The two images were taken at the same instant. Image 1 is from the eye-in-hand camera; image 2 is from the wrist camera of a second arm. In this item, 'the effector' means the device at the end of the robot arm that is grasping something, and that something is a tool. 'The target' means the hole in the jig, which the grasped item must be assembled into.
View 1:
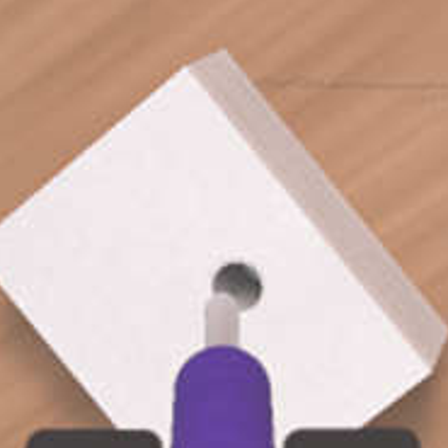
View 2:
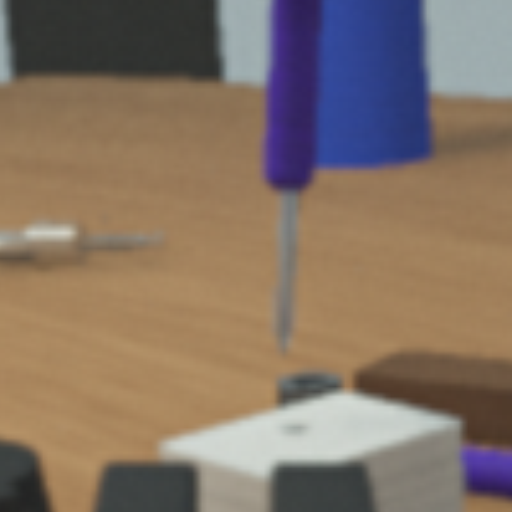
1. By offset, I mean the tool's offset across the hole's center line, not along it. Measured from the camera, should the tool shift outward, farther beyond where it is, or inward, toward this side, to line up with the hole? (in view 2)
Inward

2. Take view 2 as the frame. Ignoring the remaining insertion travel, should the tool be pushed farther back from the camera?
No.

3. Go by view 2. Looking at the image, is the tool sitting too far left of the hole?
Yes

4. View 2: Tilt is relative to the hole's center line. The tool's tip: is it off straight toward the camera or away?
Toward, by 10°.

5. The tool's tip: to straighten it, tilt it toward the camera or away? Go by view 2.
Away, by 10°.

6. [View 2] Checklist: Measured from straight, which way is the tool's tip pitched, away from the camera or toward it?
The tip is pitched 10° toward the camera.

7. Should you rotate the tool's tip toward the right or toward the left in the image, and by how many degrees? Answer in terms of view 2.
Toward the right, 6°

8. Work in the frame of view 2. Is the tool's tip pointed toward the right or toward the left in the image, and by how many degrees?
Toward the left, 6°

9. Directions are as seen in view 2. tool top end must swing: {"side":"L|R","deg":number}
{"side":"L","deg":6}
